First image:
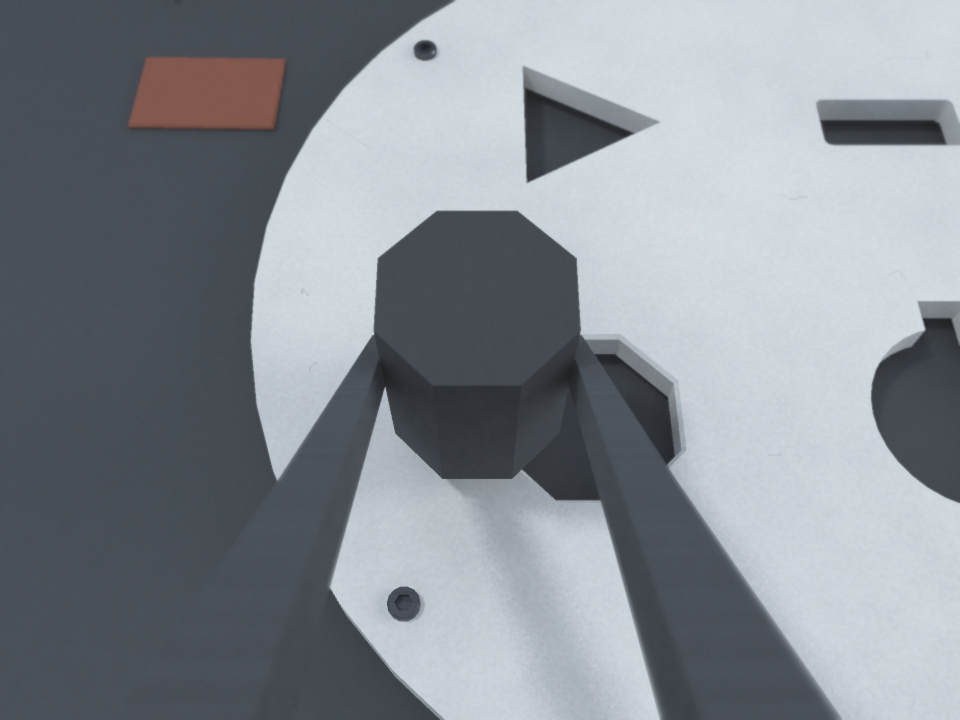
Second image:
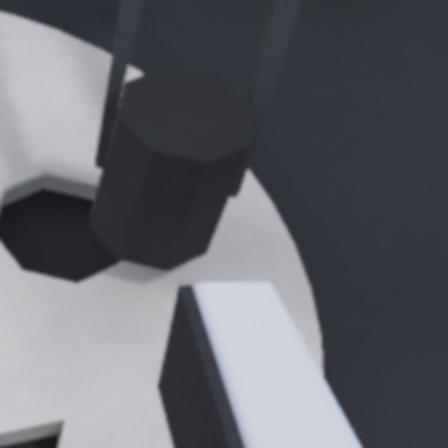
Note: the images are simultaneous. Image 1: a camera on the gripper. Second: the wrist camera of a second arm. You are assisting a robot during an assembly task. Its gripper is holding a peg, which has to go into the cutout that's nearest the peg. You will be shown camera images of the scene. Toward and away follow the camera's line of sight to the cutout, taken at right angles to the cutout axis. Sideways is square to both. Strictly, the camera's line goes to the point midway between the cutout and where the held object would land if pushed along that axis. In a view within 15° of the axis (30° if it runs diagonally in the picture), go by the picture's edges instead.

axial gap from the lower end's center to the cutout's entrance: 6.9 mm
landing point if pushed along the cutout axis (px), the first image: [477, 419]
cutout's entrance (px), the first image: [589, 414]
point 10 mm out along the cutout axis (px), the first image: [595, 388]
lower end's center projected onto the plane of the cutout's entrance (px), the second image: [143, 240]
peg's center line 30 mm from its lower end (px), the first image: [477, 313]
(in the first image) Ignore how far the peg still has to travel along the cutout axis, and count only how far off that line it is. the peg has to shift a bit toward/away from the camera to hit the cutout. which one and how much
away, 3.8 mm
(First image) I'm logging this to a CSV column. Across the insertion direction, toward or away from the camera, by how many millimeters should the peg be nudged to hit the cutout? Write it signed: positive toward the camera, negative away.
-3.8
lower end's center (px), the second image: [149, 222]
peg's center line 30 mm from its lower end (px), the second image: [180, 130]
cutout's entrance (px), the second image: [61, 224]
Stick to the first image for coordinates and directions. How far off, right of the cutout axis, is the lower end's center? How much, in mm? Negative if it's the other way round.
-19.3
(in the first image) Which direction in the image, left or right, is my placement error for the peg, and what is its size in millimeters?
Left, 19.3 mm
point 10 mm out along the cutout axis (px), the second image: [68, 198]
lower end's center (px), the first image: [477, 402]
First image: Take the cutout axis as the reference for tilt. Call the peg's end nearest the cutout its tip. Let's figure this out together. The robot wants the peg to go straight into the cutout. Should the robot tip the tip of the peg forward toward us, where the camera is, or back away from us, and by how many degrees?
Forward toward us, 2 degrees.
